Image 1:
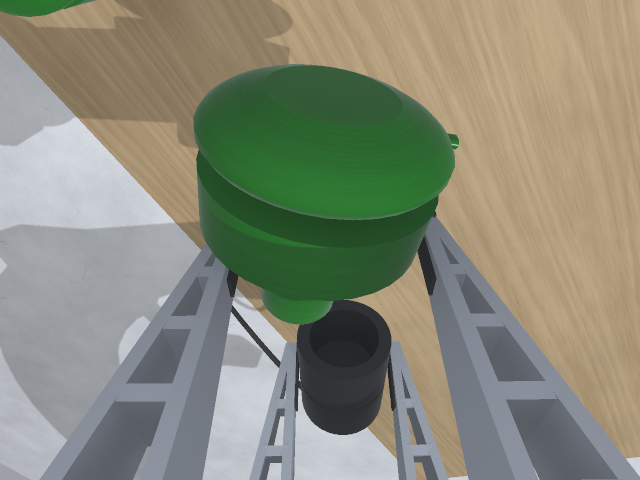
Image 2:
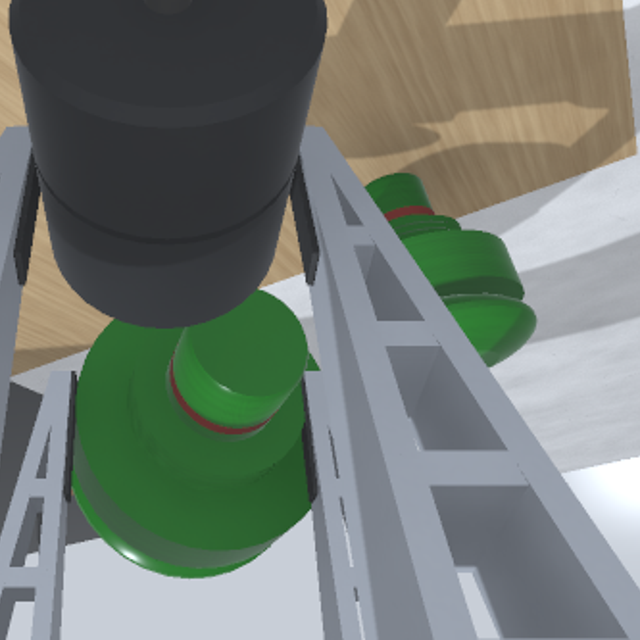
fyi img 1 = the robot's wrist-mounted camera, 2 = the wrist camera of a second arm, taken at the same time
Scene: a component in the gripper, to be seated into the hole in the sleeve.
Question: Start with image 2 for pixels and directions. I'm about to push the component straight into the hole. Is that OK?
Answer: Not yet. Tilt the component's back end 9 degrees to the right and 2 degrees away from the viewer, pivoting on its leading end. Shift the component 16.5 mm to the left and 3.0 mm away from the viewer. Then push it straight in.

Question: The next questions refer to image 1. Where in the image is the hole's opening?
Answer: [343, 336]

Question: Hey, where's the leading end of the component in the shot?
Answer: [297, 295]

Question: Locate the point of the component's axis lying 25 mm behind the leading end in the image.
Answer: [307, 238]

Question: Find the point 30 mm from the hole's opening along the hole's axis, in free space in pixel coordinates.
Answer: [346, 282]

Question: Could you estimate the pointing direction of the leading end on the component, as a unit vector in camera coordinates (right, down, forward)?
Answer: [-0.15, 0.73, 0.66]

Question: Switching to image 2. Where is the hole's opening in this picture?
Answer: [163, 225]

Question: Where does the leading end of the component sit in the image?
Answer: [249, 338]

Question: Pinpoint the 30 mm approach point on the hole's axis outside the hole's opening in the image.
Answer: [162, 313]

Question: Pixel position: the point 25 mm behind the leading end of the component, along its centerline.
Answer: [217, 392]

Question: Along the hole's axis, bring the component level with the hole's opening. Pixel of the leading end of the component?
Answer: [268, 254]

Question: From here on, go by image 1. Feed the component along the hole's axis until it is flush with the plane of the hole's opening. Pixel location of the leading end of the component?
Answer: [301, 348]
